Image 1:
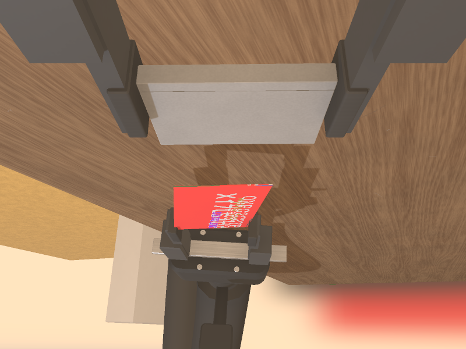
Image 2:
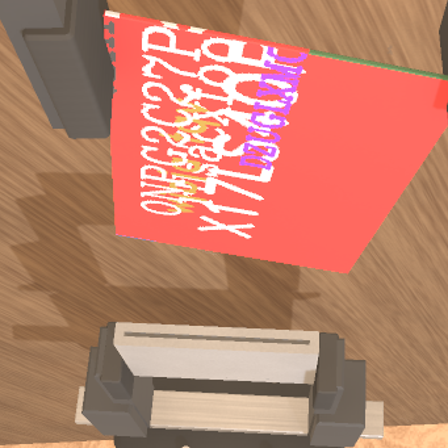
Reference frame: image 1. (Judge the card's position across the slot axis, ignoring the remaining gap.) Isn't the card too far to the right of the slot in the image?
No
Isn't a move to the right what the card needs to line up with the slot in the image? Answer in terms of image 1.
Yes
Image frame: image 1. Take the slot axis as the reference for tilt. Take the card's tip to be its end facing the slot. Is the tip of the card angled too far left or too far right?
Too far right
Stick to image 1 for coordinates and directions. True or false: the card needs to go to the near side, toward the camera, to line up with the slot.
True
